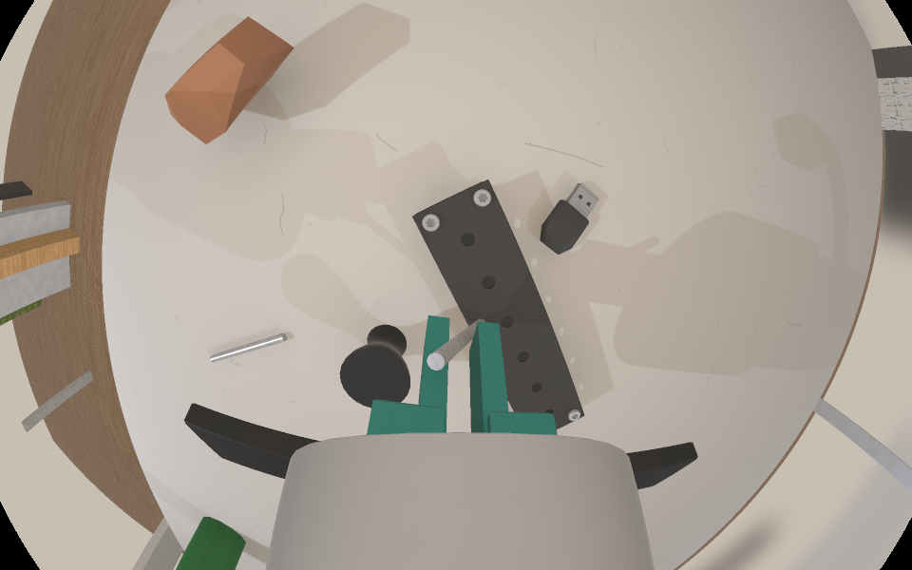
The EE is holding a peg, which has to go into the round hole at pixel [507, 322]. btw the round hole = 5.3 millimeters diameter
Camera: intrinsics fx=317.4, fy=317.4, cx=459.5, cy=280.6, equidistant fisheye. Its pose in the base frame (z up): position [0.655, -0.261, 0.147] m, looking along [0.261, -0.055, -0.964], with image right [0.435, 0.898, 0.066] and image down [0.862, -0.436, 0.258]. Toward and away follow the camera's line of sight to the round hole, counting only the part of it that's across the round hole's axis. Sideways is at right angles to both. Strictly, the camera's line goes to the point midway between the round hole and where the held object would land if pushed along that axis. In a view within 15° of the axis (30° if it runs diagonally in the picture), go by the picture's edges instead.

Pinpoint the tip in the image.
(480, 323)
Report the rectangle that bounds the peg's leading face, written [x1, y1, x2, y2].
[475, 318, 485, 328]
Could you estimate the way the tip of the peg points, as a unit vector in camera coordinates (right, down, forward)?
[0.24, -0.02, 0.97]
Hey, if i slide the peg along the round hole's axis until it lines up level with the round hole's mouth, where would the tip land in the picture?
(480, 323)
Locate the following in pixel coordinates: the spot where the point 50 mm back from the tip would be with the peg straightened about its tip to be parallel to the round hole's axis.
(503, 392)
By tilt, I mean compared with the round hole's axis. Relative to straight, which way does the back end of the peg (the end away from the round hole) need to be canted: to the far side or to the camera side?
Far side
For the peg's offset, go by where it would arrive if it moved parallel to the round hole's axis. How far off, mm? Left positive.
10.5 mm
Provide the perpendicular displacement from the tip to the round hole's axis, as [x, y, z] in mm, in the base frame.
[5.0, 10.4, 0.0]
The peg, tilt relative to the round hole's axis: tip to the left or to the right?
right
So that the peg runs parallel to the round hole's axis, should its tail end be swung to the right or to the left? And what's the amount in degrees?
right, 10°
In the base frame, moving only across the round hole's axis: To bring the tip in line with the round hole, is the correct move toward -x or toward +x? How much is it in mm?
+x, 5.0 mm
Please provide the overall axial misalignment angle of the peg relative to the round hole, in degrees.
22°
